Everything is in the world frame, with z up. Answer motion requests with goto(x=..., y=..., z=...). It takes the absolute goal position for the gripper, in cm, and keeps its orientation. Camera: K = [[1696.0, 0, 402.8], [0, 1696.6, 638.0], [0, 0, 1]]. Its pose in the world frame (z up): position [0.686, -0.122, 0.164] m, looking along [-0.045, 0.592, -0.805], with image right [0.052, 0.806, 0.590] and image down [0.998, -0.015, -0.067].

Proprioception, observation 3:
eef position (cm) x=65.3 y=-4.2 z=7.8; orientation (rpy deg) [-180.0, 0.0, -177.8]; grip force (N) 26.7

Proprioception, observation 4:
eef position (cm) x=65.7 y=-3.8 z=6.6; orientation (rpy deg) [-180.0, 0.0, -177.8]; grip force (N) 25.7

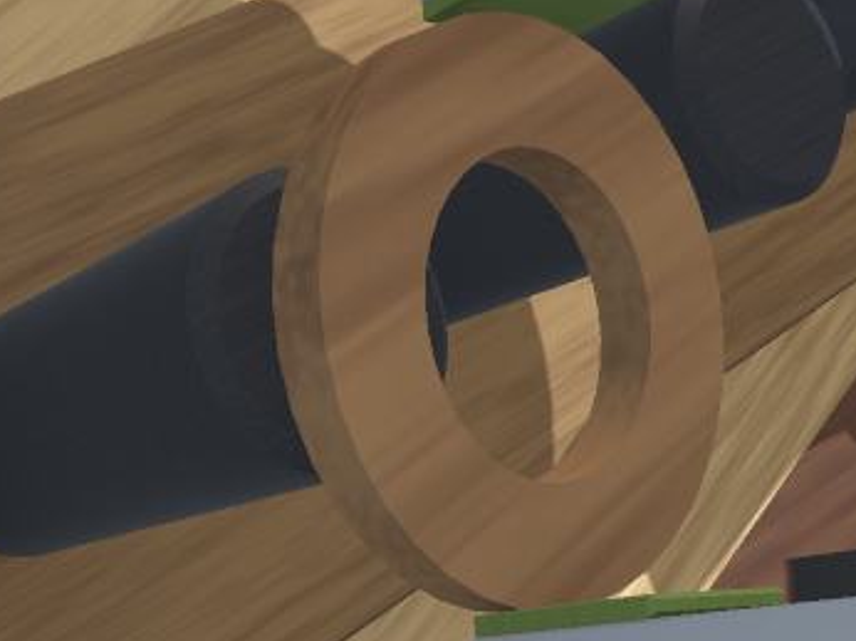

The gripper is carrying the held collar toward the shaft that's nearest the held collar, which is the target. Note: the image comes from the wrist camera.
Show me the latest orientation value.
[-180.0, 0.0, -177.8]
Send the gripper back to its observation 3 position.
goto(x=65.3, y=-4.2, z=7.8)
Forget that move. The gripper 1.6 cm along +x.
goto(x=67.3, y=-3.8, z=6.6)
